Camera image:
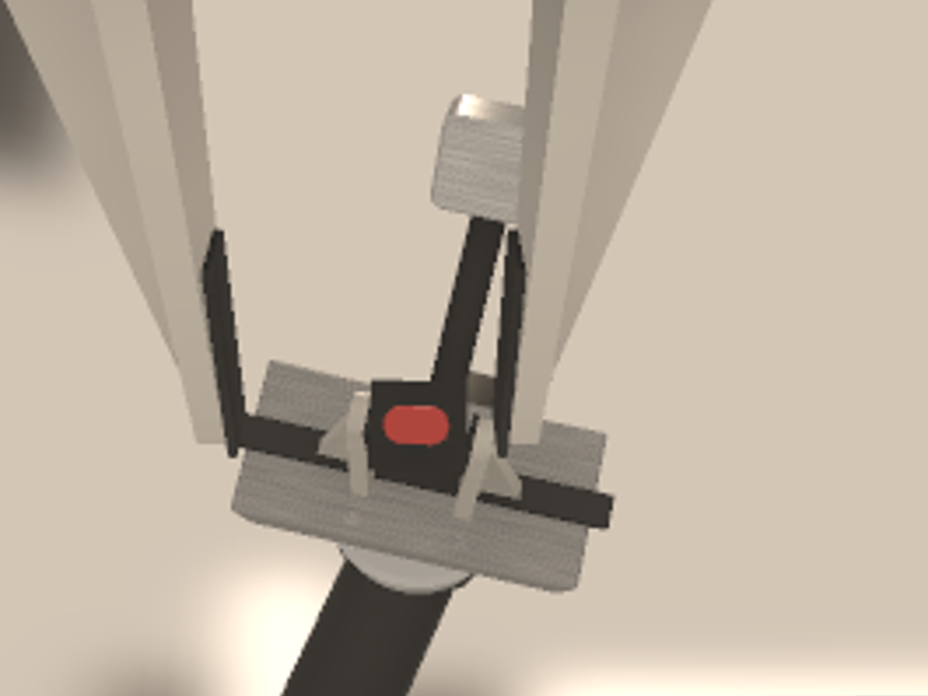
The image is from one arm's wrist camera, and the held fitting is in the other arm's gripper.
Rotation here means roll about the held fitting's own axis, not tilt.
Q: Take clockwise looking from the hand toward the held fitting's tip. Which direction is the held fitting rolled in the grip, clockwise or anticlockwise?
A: Clockwise
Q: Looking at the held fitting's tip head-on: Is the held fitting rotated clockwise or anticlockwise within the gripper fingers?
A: Anticlockwise
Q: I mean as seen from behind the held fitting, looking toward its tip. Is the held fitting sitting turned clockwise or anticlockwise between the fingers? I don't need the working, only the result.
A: Clockwise
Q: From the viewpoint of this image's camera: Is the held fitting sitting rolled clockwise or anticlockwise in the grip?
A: Anticlockwise
